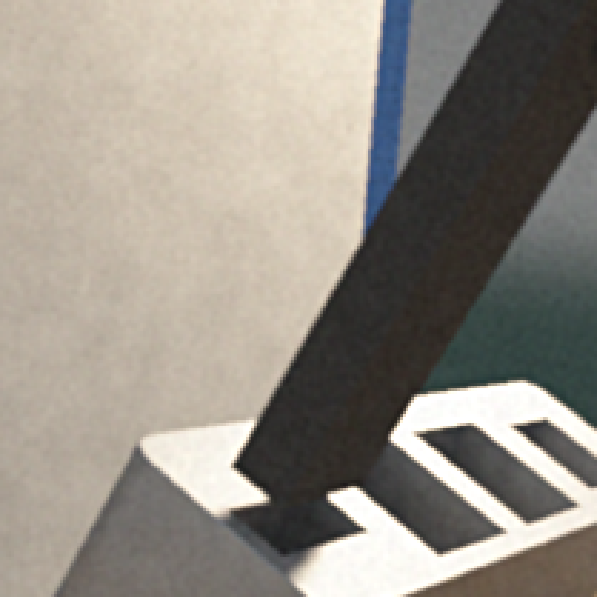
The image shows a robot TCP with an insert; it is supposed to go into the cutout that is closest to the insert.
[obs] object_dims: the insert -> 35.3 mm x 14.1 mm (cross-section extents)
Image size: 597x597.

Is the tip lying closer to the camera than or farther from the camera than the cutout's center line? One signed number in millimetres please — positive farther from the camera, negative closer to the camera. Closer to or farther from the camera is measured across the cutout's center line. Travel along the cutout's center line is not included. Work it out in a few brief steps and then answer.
Tip at (298,477), cutout at (301,521)
Gap along the axis ≈ 7.1 mm
Pushed straight in, it lands at (282,504)
Its miss has a component of 4.2 px farther from the camera
Scale that way ≈ 1.9 px/mm
Offset = 4.2 / 1.9 = 2.2 mm
Answer: 2.2

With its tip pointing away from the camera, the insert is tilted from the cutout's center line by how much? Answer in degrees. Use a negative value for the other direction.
0

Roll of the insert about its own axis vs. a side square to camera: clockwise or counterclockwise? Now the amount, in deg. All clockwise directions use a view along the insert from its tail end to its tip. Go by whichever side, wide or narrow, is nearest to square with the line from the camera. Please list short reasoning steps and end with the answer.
Across its tip, its midline runs from (273,457) to (323,497)
Square to the camera, that would run from (269,460) to (327,494)
So it's rolled about 21° clockwise
Answer: Clockwise, 21°
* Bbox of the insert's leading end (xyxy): [229, 448, 361, 509]
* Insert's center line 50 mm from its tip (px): (419,276)
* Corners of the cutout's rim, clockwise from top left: (231,510), (319,490), (367,530), (282,555)
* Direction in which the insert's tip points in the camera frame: [-0.49, 0.79, 0.37]
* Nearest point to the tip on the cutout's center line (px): (318,494)
